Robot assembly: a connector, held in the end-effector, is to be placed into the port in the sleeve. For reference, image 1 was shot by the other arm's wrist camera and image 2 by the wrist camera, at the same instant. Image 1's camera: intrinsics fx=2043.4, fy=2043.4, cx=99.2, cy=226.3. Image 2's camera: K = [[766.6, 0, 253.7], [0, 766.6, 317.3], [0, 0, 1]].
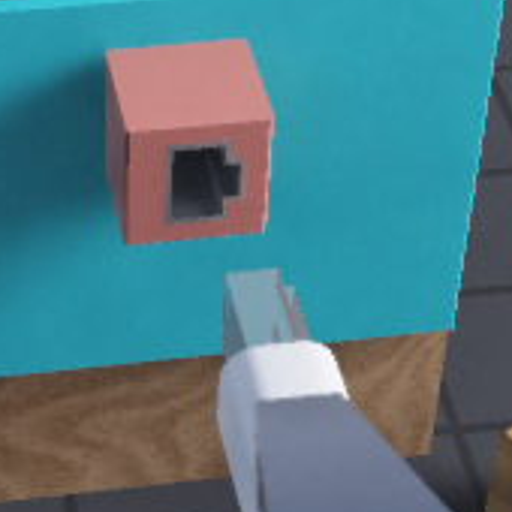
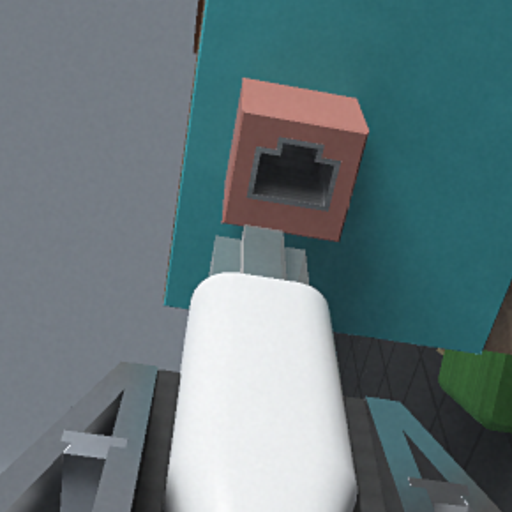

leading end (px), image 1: x=248, y=304
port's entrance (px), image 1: x=197, y=183
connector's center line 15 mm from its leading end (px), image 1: x=274, y=388
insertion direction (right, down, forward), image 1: [-0.15, -0.64, 0.75]
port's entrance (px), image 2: x=293, y=179
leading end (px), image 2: x=256, y=264
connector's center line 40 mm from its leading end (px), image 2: x=257, y=485
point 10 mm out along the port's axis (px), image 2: x=295, y=204
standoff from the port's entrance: 32.0 mm
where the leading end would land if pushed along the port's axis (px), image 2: x=255, y=172
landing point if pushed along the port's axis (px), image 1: x=200, y=147
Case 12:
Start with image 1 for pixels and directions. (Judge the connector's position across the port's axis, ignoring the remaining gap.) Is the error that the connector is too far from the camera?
No
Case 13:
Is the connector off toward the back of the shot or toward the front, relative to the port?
Toward the front
